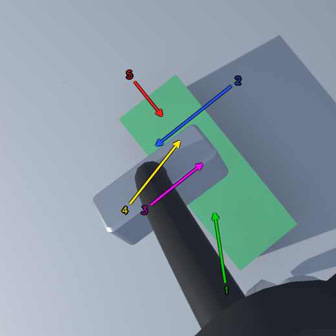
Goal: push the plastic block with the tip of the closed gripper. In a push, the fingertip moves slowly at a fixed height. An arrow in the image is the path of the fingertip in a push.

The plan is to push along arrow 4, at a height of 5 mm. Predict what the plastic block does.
It slides, and turns clockwise by about 25° (seen from above).
